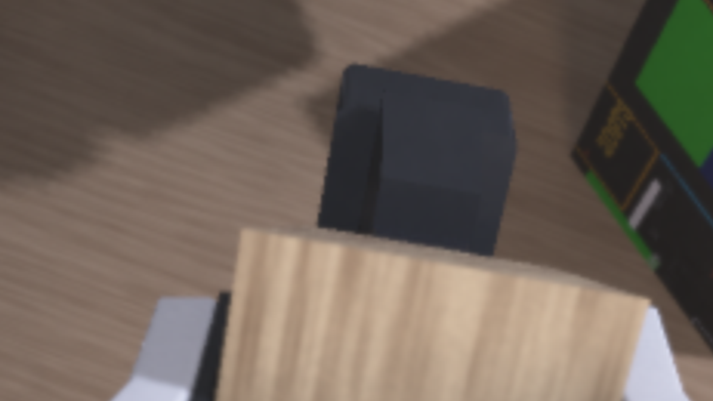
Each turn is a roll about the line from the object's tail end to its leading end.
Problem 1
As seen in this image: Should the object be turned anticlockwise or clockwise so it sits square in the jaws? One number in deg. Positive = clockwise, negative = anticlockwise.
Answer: -9

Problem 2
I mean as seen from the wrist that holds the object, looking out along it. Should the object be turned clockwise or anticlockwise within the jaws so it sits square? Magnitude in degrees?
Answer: anticlockwise, 9 deg

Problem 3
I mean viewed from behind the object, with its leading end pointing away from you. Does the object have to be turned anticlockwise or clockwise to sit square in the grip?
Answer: anticlockwise

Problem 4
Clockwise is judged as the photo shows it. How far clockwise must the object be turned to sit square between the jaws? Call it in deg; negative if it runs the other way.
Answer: -9
